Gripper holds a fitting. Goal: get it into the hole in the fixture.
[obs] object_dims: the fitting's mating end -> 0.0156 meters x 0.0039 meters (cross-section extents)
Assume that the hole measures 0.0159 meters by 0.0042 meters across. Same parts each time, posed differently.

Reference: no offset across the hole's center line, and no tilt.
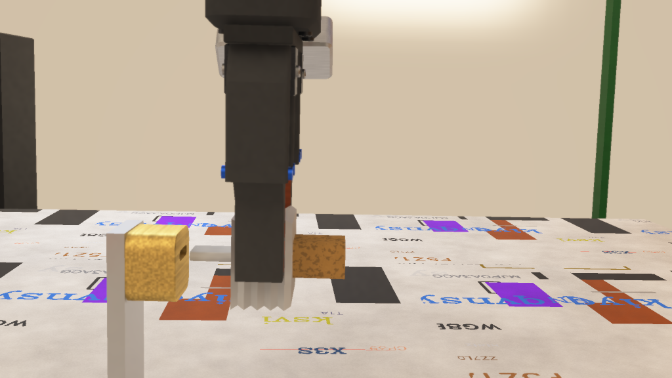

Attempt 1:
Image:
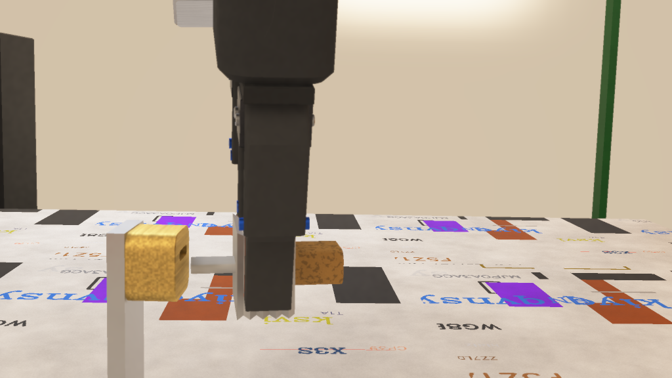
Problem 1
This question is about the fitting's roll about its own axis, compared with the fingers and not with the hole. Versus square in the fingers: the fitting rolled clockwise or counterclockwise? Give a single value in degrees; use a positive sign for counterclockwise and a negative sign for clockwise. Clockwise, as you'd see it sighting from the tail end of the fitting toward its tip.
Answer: -13
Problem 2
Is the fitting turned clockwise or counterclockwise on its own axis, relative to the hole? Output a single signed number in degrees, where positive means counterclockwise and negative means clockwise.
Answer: 2
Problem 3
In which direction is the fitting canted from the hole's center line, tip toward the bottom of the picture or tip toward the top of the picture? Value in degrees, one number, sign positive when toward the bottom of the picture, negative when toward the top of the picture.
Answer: 3
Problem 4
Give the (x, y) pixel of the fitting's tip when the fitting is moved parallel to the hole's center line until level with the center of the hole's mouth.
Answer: [185, 265]
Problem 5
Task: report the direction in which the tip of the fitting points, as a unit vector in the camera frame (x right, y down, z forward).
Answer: [-0.99, 0.01, -0.17]

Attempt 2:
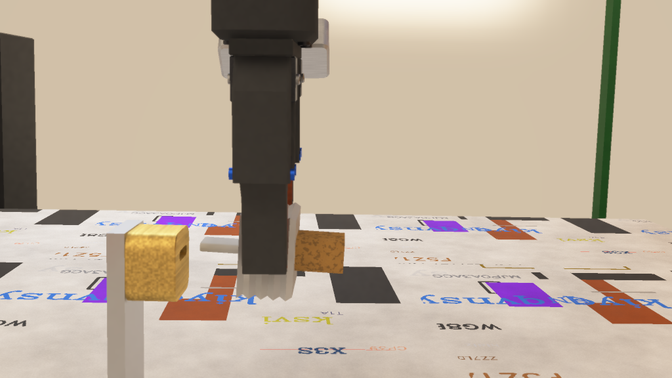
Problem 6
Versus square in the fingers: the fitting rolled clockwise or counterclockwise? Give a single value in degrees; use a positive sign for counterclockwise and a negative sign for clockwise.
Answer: 0
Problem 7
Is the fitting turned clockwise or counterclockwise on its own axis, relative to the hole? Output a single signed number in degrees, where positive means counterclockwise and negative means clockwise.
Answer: 1
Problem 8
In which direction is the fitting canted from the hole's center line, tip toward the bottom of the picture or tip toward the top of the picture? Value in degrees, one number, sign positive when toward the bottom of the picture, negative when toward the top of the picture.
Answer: -2
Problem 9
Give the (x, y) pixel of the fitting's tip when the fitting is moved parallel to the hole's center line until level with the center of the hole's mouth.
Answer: [193, 243]
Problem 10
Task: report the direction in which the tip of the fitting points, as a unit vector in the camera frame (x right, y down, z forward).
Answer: [-1.00, -0.06, 0.00]

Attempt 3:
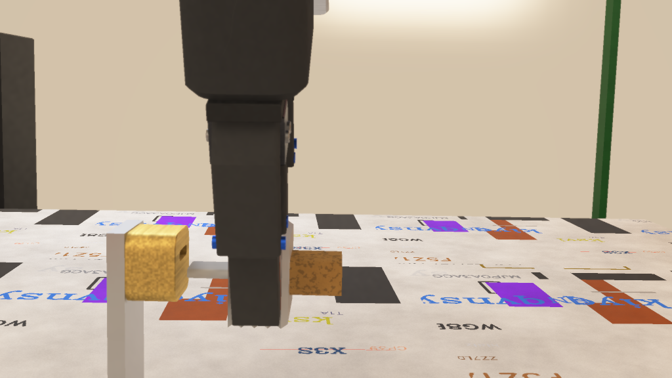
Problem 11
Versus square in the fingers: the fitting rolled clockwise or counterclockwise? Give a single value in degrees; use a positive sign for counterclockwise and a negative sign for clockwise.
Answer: -18
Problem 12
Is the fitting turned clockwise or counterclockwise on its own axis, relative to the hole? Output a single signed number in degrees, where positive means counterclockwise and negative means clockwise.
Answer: 1
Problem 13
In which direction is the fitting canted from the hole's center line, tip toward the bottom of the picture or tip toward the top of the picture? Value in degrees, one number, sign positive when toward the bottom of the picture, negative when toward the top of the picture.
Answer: 0
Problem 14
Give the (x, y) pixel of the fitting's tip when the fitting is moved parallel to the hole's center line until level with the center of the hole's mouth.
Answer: [183, 269]
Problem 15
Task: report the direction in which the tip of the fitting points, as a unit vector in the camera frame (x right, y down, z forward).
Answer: [-1.00, -0.03, -0.01]

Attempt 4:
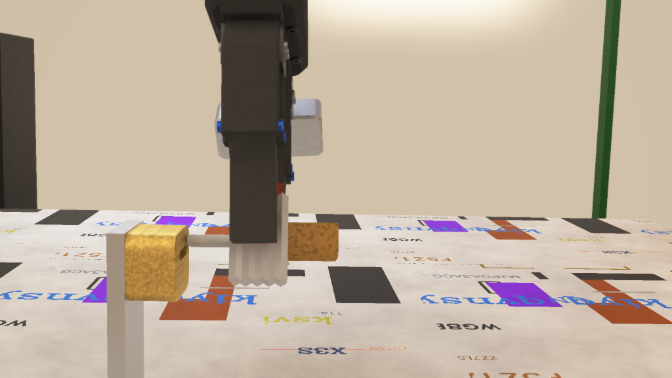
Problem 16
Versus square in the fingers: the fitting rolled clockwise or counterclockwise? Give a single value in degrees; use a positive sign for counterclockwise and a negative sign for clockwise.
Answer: 2
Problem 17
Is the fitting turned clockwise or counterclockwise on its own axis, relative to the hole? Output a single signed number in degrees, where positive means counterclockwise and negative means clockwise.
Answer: -18
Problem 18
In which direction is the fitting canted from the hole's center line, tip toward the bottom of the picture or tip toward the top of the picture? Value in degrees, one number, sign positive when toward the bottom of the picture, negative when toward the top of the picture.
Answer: 1
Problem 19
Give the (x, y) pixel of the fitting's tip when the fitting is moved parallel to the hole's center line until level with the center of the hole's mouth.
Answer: [187, 240]
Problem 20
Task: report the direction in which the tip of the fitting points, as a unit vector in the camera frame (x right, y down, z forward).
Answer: [-1.00, -0.02, -0.07]

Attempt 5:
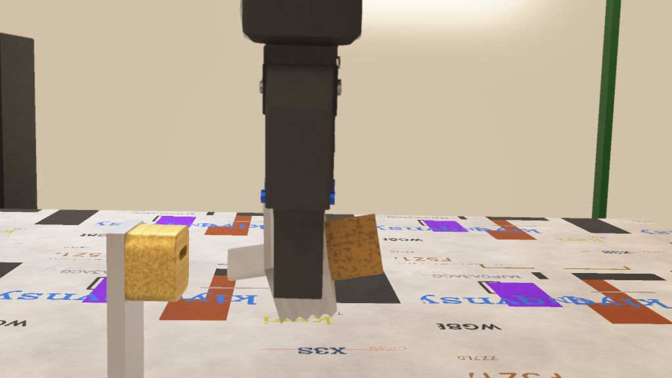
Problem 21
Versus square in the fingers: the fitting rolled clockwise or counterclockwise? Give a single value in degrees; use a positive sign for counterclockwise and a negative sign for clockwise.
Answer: 29
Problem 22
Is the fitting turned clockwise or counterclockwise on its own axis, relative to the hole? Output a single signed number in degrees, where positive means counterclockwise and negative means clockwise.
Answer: 38
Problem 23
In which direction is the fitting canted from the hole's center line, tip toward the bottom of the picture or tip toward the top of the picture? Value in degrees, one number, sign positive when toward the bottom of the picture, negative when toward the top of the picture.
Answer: 10
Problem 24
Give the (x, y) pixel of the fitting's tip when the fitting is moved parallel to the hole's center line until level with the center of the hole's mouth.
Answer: [182, 263]
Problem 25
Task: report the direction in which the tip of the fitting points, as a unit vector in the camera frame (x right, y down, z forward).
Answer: [-0.99, 0.14, 0.04]

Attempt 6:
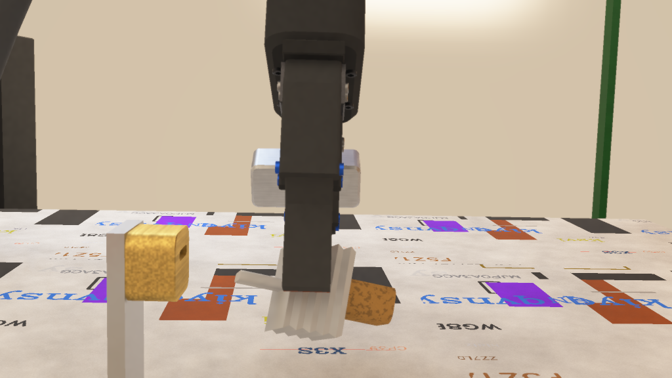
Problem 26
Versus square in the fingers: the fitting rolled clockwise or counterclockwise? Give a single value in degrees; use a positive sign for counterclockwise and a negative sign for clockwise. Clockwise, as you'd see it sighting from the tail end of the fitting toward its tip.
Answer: 2
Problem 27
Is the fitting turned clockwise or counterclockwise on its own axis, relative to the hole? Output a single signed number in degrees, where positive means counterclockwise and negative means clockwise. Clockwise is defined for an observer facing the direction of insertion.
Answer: -21
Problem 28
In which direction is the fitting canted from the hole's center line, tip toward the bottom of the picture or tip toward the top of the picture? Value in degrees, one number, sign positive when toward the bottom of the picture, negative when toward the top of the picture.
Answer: -10
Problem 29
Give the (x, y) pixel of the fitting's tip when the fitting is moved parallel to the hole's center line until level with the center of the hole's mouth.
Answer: [178, 274]
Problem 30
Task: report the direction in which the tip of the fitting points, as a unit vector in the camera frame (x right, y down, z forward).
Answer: [-0.95, -0.23, -0.21]

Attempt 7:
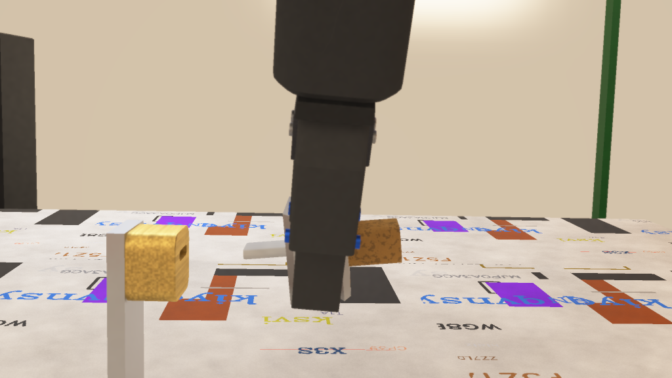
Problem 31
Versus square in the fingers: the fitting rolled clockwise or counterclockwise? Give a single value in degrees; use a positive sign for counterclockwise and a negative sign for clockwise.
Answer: -25
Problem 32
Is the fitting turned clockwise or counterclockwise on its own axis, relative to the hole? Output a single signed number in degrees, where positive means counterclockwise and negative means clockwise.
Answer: 2
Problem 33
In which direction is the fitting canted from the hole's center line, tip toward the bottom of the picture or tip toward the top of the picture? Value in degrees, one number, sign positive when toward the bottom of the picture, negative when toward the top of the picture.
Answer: 6
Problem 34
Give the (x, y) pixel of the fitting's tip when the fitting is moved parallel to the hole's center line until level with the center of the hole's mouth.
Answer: [181, 249]
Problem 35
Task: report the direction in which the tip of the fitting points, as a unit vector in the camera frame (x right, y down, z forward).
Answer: [-1.00, 0.07, 0.02]
